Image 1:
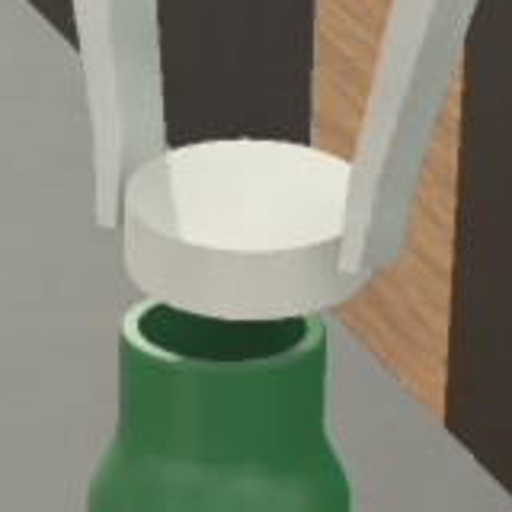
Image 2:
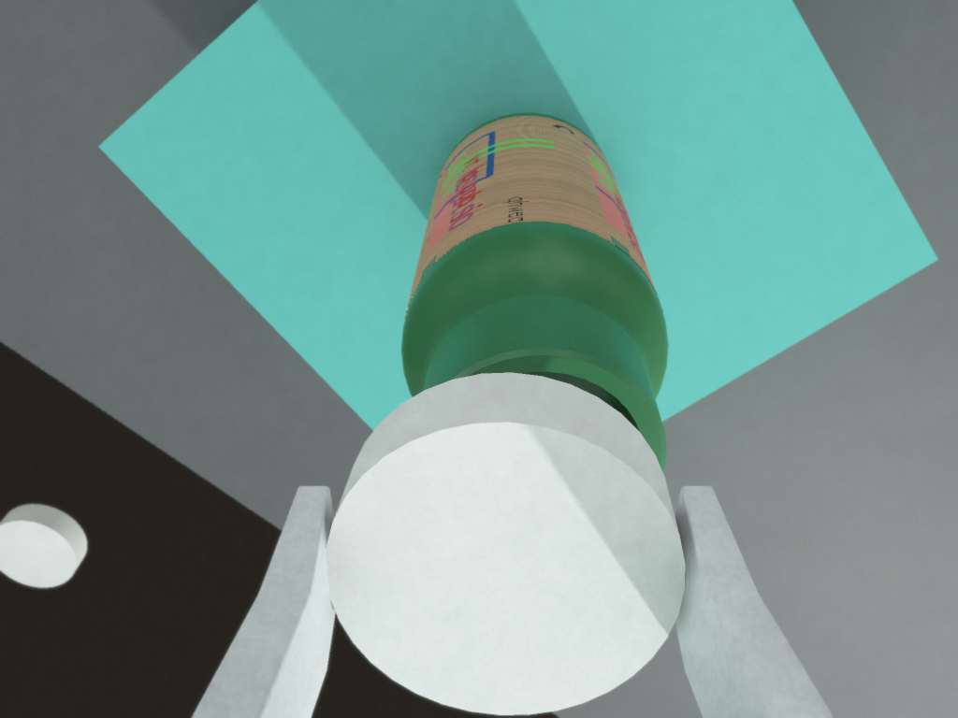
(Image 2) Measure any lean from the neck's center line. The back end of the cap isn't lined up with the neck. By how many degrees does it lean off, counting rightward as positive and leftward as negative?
-1.6°

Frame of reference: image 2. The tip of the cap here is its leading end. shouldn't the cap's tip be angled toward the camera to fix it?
yes

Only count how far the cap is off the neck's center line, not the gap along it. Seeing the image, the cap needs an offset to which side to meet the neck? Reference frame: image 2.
The right

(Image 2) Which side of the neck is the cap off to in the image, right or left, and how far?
Left, 5 mm

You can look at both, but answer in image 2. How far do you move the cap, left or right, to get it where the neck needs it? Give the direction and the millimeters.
5 mm right
